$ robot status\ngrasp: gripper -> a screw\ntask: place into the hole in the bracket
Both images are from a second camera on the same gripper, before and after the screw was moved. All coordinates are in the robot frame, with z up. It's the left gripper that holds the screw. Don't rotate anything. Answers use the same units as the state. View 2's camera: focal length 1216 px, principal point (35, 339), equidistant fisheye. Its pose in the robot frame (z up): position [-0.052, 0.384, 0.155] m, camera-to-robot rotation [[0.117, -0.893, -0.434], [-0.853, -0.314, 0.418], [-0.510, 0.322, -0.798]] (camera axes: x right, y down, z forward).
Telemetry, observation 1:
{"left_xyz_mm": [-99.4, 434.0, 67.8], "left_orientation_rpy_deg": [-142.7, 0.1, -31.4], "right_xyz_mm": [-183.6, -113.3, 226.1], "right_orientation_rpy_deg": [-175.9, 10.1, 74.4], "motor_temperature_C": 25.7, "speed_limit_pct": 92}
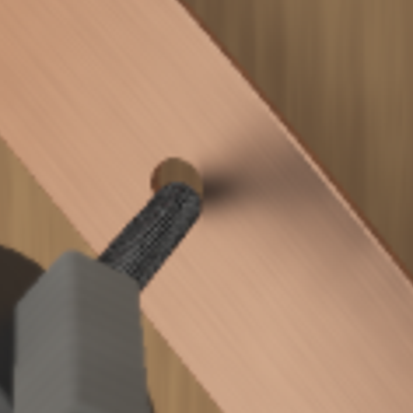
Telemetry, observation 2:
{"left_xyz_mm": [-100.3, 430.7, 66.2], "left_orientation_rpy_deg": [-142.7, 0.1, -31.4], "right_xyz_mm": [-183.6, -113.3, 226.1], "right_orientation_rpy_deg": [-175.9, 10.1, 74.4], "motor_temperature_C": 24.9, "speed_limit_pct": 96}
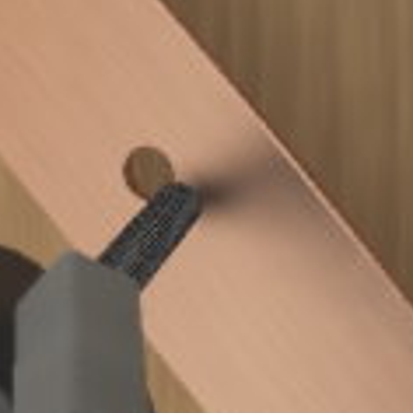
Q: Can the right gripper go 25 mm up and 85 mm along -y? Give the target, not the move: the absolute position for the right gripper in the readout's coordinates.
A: [-183.6, -198.3, 251.1]
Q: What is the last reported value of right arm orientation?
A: [-175.9, 10.1, 74.4]
